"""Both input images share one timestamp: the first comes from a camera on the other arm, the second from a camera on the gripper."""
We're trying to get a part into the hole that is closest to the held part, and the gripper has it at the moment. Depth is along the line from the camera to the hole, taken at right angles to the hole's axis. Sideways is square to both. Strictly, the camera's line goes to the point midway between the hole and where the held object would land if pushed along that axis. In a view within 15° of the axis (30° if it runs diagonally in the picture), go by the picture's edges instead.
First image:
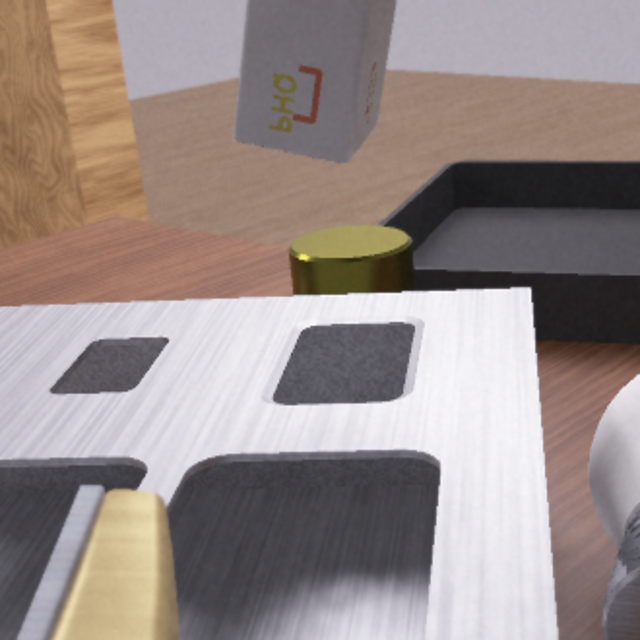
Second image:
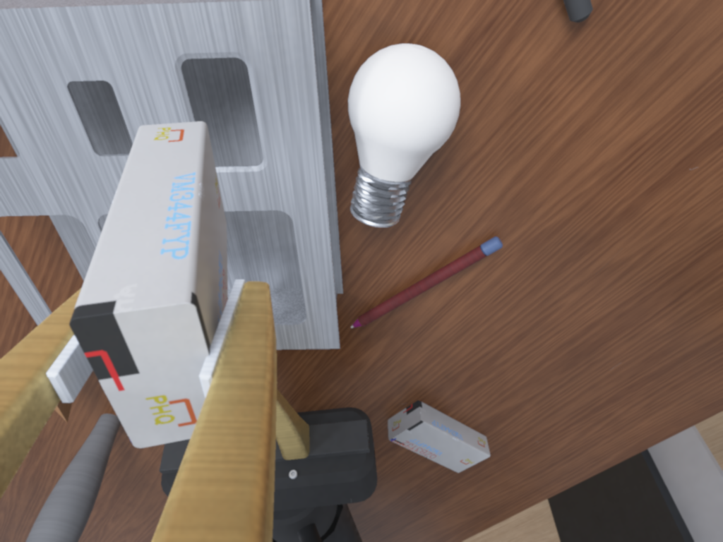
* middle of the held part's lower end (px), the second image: (186, 181)
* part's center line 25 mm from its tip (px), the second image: (181, 223)

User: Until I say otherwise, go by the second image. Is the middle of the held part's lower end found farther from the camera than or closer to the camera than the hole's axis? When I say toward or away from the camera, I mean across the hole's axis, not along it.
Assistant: farther

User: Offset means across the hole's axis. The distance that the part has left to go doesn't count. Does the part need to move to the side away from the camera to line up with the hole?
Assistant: No
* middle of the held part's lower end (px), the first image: (310, 131)
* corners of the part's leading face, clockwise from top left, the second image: (136, 125), (206, 120), (227, 227), (168, 233)
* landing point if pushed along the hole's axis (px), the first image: (333, 363)

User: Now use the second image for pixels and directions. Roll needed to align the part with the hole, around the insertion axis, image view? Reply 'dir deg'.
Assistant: ccw 2
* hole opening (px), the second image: (224, 117)

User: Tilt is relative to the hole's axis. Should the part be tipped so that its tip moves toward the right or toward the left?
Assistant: Its tip should move toward the right.

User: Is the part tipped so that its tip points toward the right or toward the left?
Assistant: Its tip points toward the left.
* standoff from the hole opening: 44 mm

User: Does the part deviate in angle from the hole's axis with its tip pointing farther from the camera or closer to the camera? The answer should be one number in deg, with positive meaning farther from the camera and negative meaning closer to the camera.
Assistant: 9
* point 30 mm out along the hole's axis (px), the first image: (333, 203)
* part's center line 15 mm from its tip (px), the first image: (322, 42)
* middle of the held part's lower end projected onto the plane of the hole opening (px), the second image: (220, 126)
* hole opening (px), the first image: (347, 356)

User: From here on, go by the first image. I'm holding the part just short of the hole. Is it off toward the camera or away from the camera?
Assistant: It's off toward the camera.

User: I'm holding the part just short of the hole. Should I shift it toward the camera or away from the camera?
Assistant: I should shift it away from the camera.
